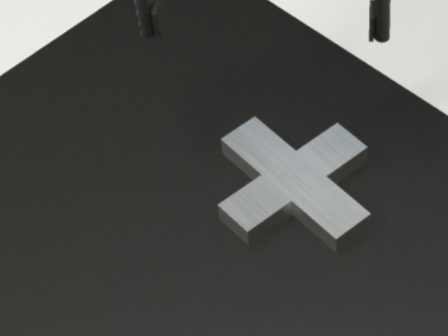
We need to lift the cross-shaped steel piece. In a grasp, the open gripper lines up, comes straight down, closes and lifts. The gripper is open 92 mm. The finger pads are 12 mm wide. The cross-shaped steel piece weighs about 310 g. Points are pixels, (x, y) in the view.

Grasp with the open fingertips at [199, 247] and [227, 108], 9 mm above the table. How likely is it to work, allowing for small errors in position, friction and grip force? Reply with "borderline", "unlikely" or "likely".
unlikely
